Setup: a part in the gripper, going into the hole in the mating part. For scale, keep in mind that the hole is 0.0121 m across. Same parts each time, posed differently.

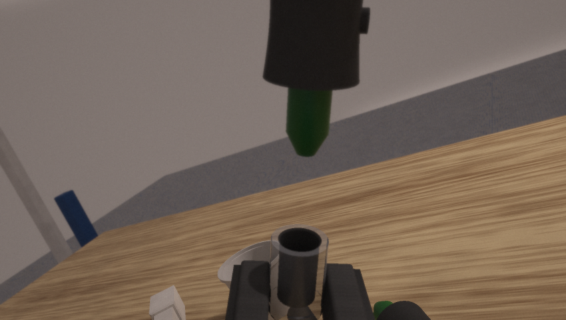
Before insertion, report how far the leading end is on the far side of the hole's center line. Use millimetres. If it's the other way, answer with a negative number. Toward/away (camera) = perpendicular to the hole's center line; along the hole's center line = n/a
0
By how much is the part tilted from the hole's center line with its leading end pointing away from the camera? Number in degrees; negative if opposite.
0
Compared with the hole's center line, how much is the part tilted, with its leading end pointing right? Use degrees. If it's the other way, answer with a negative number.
0
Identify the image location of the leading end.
[305, 153]
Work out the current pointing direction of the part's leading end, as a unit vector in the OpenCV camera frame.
[-0.04, 0.92, 0.39]
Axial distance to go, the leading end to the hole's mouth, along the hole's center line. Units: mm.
28 mm

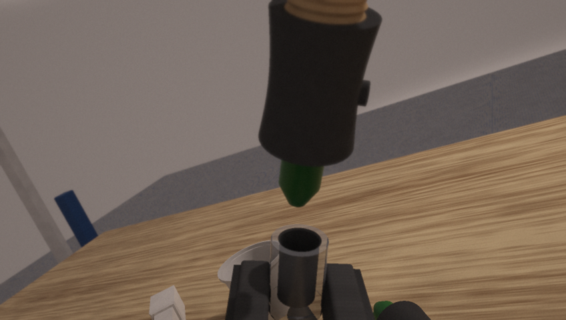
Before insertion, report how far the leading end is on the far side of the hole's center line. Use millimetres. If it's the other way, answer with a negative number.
-2
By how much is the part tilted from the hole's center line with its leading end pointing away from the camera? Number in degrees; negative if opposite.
11
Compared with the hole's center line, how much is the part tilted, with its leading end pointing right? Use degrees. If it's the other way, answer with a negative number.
-4
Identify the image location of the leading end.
[296, 201]
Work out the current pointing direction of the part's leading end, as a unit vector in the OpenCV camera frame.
[-0.10, 0.82, 0.56]
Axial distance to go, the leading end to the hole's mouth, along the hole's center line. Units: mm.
14 mm
